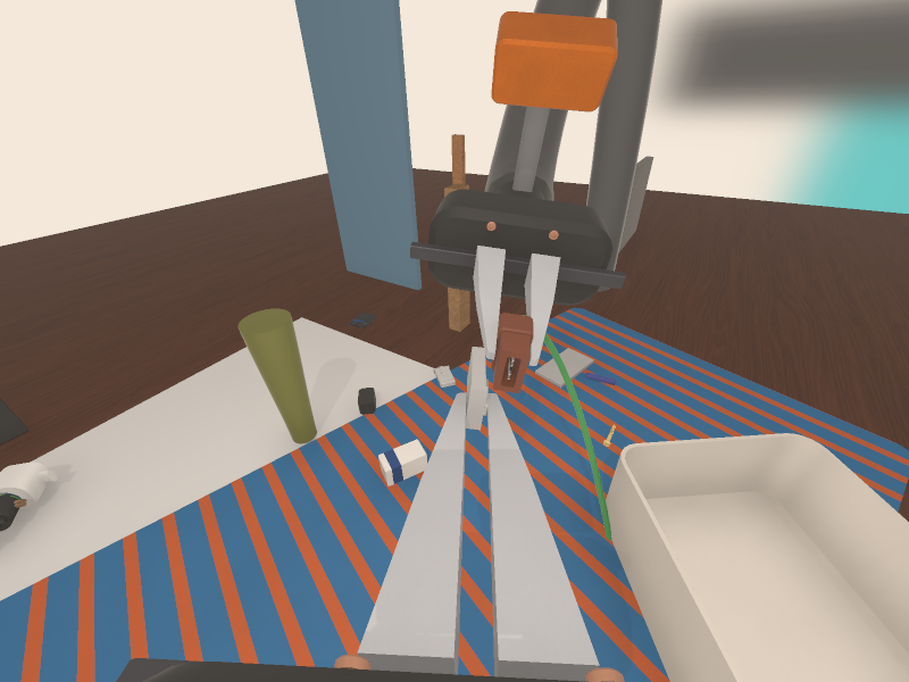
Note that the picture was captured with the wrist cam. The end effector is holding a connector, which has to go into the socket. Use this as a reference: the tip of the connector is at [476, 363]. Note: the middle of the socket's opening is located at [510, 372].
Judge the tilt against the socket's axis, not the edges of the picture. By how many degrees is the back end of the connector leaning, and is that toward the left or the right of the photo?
5°, toward the right.
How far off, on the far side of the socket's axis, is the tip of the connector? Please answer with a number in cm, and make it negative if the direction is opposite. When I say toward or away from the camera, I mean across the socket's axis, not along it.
-0.58
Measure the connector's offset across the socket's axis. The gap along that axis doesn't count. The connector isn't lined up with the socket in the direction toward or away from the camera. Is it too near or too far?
Too near
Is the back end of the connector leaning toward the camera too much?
Yes
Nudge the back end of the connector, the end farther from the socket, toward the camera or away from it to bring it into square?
Away from it
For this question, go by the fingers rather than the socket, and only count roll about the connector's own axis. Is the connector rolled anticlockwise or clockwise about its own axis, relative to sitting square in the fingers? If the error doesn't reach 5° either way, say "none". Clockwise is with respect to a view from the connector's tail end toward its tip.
clockwise
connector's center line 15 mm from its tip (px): [475, 387]
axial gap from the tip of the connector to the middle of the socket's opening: 0.30 cm
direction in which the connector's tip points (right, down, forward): [0.05, -0.50, 0.86]
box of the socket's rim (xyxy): [500, 356, 521, 387]
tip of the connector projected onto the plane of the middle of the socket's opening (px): [476, 358]
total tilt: 10°
